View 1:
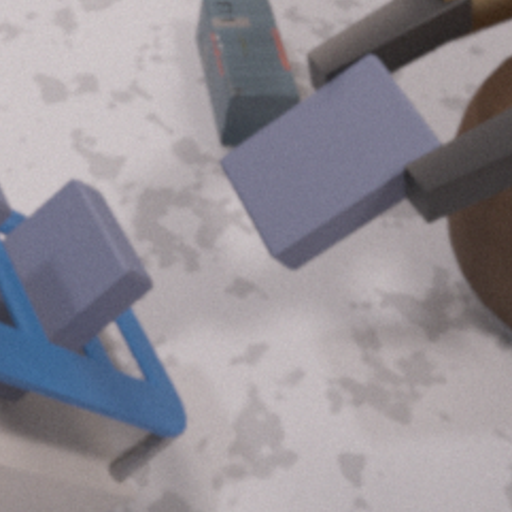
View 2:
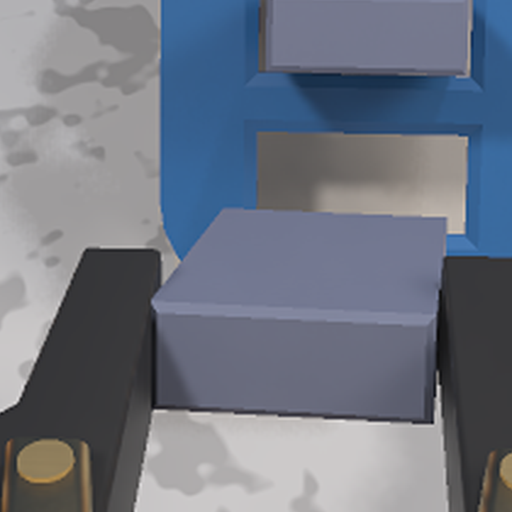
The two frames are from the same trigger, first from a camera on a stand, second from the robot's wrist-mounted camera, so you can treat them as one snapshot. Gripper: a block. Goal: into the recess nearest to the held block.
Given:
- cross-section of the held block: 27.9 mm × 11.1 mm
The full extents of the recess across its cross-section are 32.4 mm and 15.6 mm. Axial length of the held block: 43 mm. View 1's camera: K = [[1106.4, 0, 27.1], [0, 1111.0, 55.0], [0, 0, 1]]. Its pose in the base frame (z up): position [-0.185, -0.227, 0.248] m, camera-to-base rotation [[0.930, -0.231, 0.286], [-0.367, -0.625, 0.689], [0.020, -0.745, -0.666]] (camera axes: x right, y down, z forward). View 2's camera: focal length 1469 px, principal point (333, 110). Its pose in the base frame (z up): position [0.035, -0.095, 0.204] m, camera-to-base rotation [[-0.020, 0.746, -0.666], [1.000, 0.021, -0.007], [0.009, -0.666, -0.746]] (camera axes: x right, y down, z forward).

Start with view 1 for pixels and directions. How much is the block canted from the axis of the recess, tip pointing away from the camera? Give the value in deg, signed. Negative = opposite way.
1

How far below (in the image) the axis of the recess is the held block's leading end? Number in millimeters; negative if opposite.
3.9

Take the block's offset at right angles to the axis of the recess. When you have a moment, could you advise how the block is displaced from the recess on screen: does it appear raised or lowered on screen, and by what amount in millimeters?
Lowered, 3.9 mm

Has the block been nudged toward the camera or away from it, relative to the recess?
Toward it

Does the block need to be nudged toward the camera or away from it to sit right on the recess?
Away from it

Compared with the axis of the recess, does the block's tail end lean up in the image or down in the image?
Down

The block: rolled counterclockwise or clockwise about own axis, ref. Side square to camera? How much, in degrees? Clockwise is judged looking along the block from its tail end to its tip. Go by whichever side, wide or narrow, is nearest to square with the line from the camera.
30° clockwise

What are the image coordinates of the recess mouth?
(106, 316)

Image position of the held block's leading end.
(253, 216)

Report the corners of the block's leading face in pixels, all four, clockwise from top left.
(220, 165), (237, 179), (288, 269), (270, 256)

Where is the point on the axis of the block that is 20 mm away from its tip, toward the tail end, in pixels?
(327, 166)

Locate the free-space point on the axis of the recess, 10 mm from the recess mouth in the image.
(137, 290)

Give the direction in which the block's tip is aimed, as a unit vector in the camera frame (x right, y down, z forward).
[-0.76, 0.59, 0.26]

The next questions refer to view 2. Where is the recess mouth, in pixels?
(361, 185)

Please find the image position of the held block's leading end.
(334, 254)

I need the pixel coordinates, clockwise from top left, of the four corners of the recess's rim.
(256, 132), (468, 137), (465, 237), (255, 232)

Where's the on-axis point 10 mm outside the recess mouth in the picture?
(362, 196)

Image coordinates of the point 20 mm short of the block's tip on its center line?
(316, 299)

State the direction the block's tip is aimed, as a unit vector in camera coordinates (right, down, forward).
[0.10, -0.16, 0.98]

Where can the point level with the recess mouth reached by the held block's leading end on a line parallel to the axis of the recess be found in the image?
(336, 193)

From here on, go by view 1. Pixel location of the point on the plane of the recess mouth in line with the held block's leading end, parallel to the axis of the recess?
(116, 331)
